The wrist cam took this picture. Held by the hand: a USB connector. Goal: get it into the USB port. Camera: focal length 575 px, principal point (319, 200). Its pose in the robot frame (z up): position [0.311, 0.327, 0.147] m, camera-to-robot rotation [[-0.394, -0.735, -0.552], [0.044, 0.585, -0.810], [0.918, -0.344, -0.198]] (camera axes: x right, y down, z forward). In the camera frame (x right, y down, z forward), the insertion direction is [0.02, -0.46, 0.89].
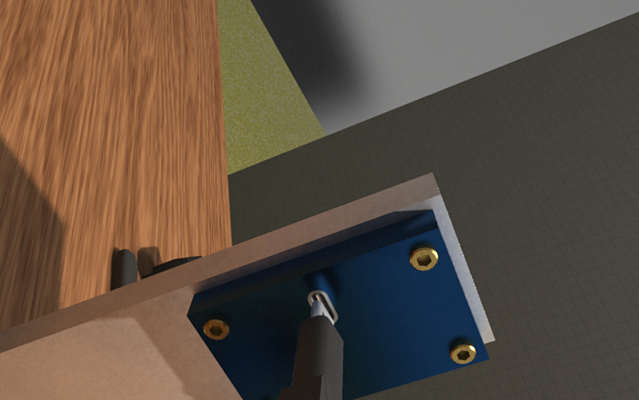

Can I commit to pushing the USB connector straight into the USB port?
No. Twist the USB connector 4 degrees clockwise, as seen from its tail end. Then guide it straight in.
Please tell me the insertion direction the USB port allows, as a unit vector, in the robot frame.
[-0.16, -0.99, 0.00]
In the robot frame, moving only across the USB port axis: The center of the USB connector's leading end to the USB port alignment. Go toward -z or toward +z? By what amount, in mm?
0.0 mm
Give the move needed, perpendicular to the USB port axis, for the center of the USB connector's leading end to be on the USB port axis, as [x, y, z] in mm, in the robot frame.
[0.0, 0.0, 0.0]
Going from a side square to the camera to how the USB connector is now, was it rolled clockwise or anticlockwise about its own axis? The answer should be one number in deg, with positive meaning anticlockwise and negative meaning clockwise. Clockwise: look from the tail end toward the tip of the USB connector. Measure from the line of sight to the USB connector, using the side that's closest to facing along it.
+30
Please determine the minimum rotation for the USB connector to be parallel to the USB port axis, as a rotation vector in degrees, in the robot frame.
[2, 0, 0]
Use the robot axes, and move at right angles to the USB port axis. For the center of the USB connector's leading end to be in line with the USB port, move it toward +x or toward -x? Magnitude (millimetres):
0.0 mm
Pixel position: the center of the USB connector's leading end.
(322, 313)
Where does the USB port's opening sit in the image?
(322, 307)
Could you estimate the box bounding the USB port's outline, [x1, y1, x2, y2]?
[311, 293, 334, 322]
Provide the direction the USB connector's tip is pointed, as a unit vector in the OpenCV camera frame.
[0.05, -0.48, 0.88]
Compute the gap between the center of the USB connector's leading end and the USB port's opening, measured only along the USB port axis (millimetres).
2.0
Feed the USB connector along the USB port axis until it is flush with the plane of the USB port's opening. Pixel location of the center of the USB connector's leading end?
(323, 307)
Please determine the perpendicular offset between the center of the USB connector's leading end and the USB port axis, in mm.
0.0
